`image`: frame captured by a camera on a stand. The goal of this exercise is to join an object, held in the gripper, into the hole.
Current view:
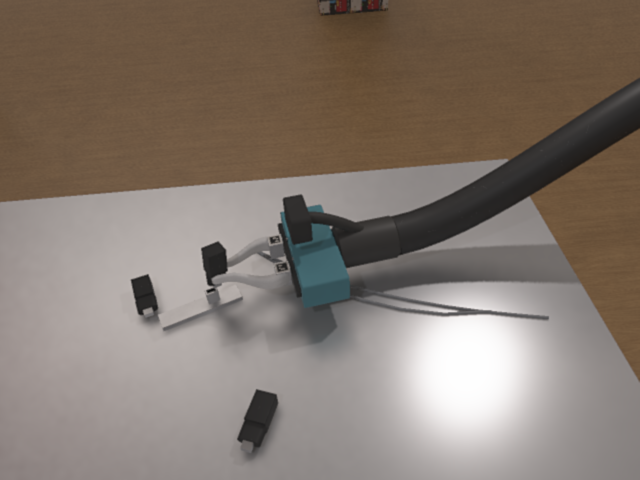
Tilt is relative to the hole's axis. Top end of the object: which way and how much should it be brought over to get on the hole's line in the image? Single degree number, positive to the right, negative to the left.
-7°

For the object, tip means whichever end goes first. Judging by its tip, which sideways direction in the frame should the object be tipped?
Right

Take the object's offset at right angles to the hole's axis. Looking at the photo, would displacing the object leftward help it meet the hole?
Yes

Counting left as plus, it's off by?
-8.4 mm
